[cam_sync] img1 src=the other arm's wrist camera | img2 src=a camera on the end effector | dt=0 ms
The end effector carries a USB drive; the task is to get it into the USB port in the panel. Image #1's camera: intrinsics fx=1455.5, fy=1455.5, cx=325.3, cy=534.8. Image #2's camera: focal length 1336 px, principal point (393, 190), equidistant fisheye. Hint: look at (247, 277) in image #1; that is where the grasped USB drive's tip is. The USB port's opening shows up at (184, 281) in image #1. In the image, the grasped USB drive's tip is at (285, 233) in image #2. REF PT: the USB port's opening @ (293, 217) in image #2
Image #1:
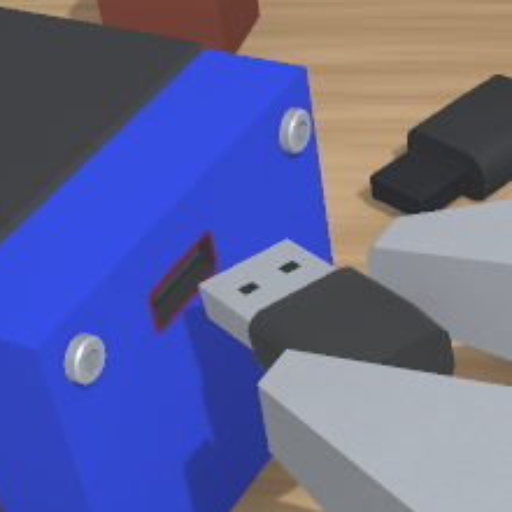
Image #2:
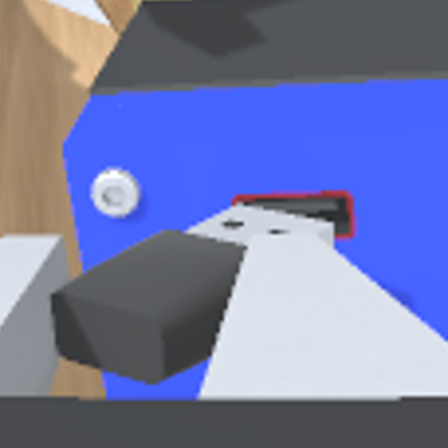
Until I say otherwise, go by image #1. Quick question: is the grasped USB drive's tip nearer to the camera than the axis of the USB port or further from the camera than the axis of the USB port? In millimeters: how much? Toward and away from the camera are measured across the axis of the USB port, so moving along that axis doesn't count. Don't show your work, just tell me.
nearer, 1.8 mm
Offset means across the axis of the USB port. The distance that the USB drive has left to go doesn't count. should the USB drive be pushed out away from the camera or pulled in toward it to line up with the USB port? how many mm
pushed out away from the camera, 1.8 mm
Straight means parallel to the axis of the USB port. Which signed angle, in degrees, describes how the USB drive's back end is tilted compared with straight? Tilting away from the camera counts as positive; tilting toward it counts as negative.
-25°
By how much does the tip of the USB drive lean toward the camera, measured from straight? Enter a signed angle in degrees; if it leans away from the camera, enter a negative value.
-25°
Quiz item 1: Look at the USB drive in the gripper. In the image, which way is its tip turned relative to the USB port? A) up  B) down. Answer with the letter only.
A
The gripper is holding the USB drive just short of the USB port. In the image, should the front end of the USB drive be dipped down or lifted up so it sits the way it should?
down
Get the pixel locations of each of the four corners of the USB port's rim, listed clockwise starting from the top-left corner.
(208, 234), (215, 267), (159, 329), (151, 296)
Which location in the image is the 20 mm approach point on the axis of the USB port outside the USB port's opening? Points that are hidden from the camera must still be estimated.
(336, 320)
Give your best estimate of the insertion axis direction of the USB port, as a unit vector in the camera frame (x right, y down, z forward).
[-0.87, -0.28, 0.40]
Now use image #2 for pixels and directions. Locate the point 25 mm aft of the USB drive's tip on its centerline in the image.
(135, 320)
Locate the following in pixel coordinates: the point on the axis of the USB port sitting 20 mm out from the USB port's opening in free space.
(276, 312)
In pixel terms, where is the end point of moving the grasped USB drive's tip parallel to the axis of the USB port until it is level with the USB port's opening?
(292, 194)
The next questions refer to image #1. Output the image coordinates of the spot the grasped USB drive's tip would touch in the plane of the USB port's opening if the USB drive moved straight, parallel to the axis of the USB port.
(180, 261)
